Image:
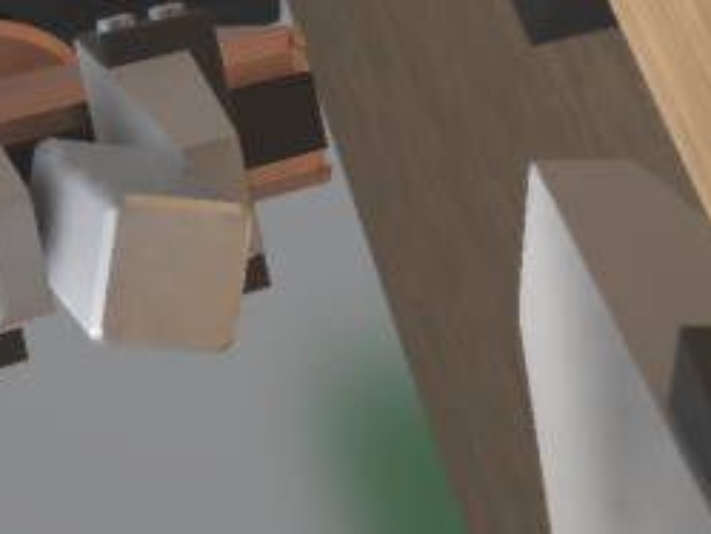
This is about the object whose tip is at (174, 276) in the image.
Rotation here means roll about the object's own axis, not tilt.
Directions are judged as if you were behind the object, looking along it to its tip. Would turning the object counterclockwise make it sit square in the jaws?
No

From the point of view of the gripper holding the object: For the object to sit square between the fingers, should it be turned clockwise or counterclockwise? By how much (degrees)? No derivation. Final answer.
20° clockwise
